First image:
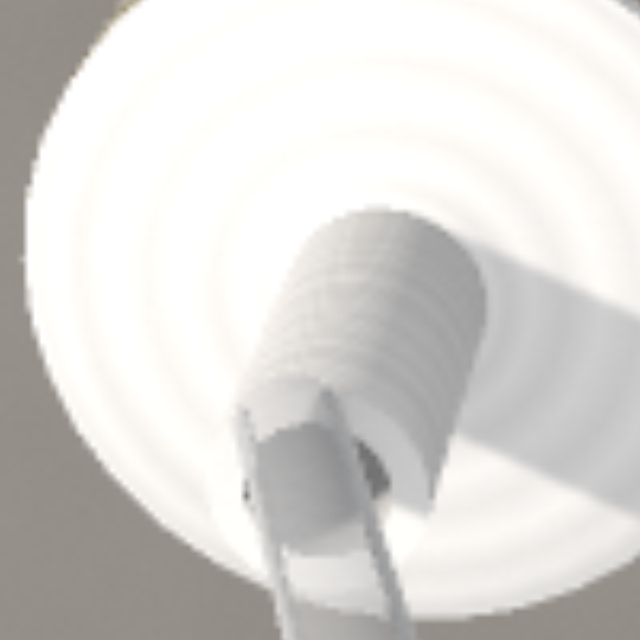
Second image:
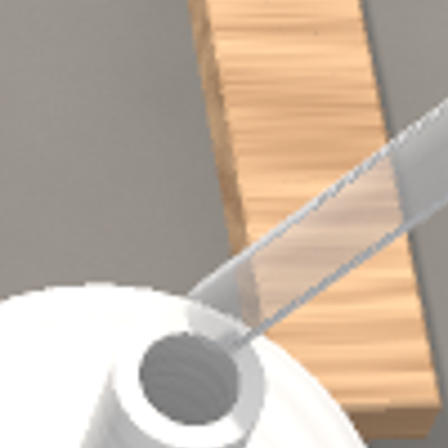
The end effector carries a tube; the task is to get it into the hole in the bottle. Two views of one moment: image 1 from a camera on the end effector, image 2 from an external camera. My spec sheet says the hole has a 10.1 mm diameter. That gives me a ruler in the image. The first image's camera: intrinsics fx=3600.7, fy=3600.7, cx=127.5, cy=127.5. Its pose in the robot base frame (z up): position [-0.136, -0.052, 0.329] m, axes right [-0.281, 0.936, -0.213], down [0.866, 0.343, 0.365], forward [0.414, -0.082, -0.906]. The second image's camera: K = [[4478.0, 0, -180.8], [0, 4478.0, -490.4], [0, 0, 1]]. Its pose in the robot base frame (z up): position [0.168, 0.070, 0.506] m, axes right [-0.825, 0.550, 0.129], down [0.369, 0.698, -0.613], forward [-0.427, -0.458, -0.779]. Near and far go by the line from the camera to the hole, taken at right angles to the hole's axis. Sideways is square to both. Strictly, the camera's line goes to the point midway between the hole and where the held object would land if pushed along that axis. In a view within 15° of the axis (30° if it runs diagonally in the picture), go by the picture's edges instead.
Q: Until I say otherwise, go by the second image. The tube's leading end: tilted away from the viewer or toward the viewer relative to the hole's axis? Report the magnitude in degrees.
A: away, 1°
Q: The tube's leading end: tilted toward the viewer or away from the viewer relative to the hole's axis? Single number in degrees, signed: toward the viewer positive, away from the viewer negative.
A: -1
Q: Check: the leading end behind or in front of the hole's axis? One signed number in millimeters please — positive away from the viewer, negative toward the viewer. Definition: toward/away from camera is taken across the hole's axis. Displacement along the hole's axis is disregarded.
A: +6.2
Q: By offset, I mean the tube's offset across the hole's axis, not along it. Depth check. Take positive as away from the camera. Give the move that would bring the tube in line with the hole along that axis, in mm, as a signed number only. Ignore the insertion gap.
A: -6.2
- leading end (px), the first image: (290, 425)
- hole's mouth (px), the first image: (317, 491)
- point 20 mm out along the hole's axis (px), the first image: (263, 638)
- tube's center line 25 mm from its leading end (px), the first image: (336, 591)
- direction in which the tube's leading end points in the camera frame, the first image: [-0.07, -0.31, 0.95]
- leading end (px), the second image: (219, 316)
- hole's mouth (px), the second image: (189, 378)
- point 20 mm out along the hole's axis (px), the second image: (230, 281)
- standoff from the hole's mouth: 2.7 mm
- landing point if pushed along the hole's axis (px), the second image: (213, 329)
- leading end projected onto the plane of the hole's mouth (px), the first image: (297, 408)
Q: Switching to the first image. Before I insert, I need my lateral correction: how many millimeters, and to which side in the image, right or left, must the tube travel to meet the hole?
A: 3.2 mm, right
